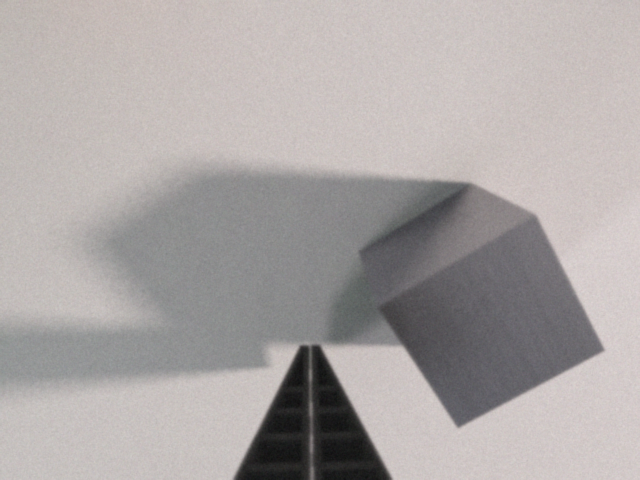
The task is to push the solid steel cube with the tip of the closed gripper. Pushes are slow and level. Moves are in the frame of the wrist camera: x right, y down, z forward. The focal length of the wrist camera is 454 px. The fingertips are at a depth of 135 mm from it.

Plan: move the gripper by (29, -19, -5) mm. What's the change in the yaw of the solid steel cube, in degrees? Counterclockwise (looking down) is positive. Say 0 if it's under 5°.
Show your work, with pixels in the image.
The push goes from (310, 363) to (410, 303).
In the image, it goes mostly right.
The center of mass is at (465, 294). Projected to the push's height, it's at (452, 279).
The push's line passes through the center of mass.
Pushing right, through the center of mass, slides it with almost no turn.
Answer: 0
